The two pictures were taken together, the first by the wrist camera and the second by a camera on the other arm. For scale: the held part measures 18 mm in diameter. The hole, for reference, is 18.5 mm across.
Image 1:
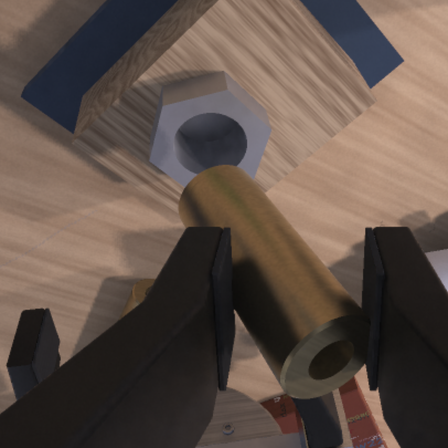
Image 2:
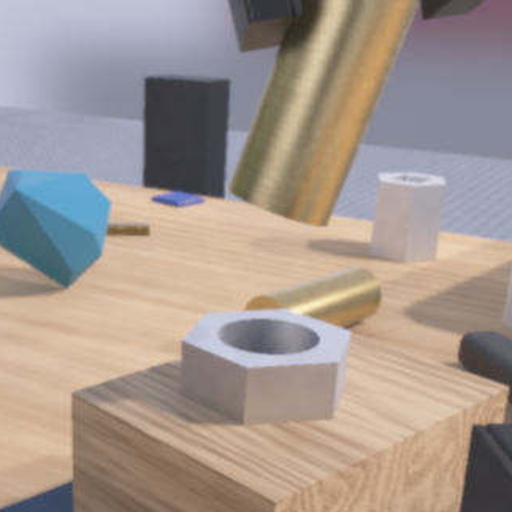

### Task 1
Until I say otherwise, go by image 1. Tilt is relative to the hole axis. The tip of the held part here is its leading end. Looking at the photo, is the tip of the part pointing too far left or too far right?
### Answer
It's pointing too far left.

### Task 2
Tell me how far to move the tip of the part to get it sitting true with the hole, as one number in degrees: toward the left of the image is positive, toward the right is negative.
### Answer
-17.7°
